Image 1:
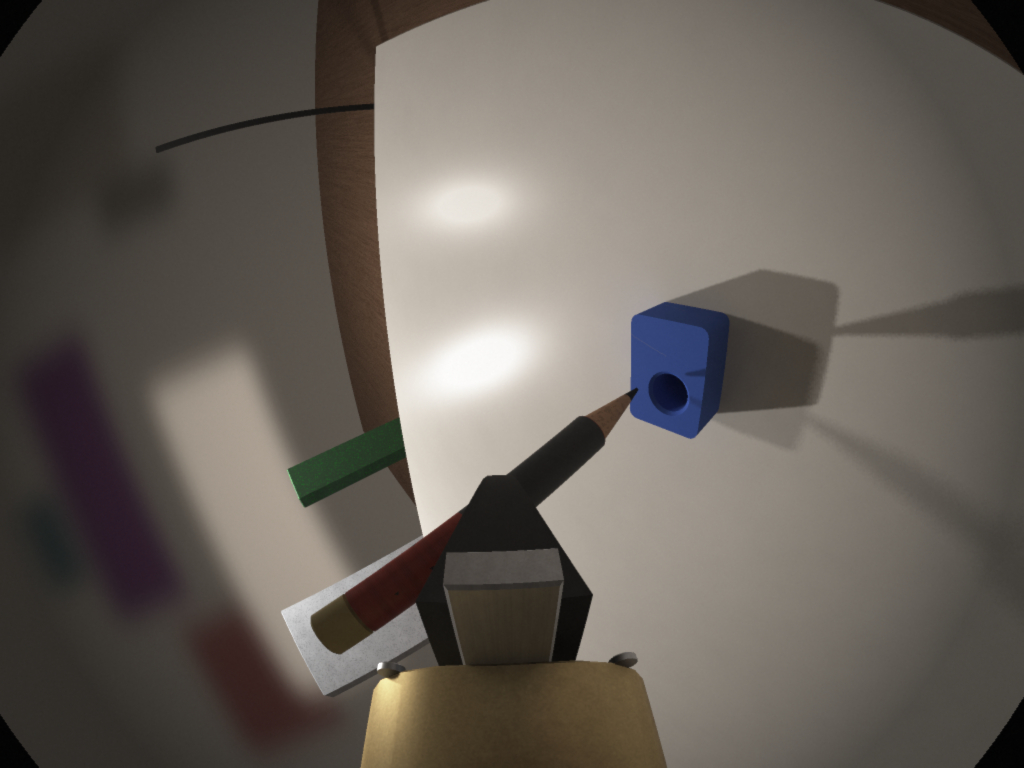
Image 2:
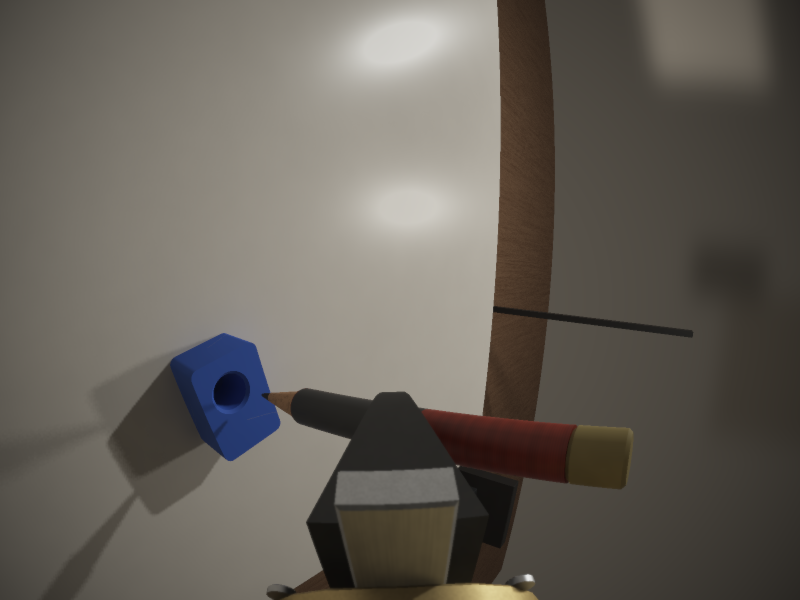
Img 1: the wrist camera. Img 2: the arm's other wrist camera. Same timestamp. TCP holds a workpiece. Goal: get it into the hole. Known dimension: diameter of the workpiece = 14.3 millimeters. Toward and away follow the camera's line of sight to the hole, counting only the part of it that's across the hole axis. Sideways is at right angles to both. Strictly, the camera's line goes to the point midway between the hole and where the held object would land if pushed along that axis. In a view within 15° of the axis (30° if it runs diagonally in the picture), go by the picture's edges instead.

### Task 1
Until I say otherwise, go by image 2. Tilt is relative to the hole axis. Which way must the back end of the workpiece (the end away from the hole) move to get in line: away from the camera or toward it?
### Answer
Away from the camera
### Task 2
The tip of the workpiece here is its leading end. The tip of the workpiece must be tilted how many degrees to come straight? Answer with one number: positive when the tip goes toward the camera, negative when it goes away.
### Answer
+6.7°
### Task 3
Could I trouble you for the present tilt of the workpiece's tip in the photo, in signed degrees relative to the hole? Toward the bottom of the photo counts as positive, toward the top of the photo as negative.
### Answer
+5.6°
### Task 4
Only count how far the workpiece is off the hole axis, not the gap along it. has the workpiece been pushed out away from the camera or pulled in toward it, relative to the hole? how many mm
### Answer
pushed out away from the camera, 9 mm
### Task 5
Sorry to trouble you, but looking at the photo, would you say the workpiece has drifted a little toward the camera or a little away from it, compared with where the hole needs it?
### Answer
away
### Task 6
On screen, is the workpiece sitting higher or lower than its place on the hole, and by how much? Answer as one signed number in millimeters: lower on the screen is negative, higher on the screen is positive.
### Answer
+6 mm
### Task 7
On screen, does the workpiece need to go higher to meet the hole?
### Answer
No
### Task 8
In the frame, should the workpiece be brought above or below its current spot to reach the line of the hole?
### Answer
Below
